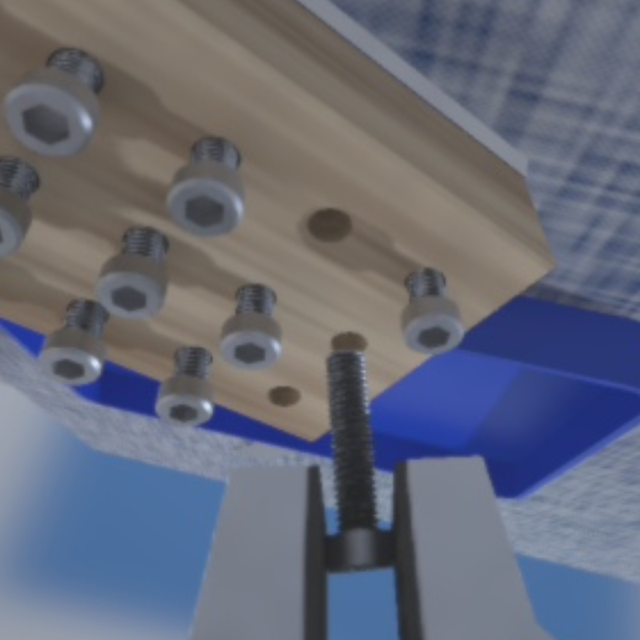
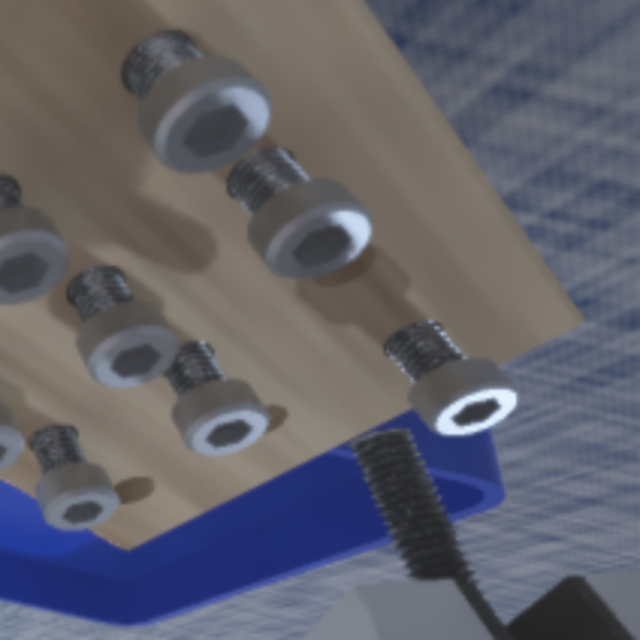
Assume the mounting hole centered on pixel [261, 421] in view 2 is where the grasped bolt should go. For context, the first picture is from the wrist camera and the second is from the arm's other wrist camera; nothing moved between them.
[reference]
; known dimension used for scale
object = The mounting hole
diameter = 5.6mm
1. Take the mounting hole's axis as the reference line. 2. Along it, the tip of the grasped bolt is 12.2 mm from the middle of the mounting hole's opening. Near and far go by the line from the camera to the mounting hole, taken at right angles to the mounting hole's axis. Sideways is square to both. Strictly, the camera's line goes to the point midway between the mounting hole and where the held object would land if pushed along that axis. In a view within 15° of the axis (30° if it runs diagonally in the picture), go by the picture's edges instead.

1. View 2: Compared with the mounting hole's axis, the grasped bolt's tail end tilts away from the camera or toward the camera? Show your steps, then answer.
If it were straight, the grasped bolt would be seen about 62° from end-on
It's seen about 79° from end-on
Its tail end leans 79 - 62 = 17° away from the camera, so its leading end points toward the camera
Answer: away
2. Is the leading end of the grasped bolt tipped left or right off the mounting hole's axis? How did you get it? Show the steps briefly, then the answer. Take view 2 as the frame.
Leading end at (378, 436)
10 mm back along its center line: (428, 546)
If it were straight, that would be at (449, 531)
The difference has a component of 26.0 px left
At about 13.63 px/mm, that's 26.0 / 13.63 = 1.9 mm
Its tail end leans asin(1.9 / 10) = 11° that way, so its leading end points right
Answer: right
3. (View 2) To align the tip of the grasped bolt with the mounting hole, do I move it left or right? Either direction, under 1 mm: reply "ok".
left
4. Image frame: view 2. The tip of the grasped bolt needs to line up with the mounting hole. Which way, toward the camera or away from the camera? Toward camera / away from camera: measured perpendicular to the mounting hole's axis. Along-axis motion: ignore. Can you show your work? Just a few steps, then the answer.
View 2: leading end at (378, 436), mounting hole at (261, 421)
View 1: leading end at (344, 355), mounting hole at (348, 344)
Let g be the gap along the axis, d the offset away from view 2's camera, and s the offset to the right in view 2
s ≈ 8.1 mm
In view 2 it looks 5.2 mm out along the axis: 0.86 g + 0.52 d - 0.02 s = 5.2
In view 1 it looks -0.5 mm across the axis (right is positive): 0.66 d + 0.75 s = -0.5
Solving: g = 12.3 mm, d = -10.0 mm
Answer: away
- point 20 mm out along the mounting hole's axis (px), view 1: (352, 467)
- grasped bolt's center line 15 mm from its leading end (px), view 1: (354, 484)
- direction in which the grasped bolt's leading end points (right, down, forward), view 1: [-0.09, -0.89, 0.46]
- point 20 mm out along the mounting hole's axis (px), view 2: (364, 584)
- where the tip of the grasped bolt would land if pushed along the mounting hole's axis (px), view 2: (307, 341)
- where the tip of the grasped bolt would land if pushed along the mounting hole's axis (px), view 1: (343, 284)
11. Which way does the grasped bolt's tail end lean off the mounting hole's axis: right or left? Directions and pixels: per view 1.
right
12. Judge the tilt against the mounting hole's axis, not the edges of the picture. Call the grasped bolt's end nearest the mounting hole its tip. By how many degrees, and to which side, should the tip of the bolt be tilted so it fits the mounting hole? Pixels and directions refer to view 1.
3° to the right
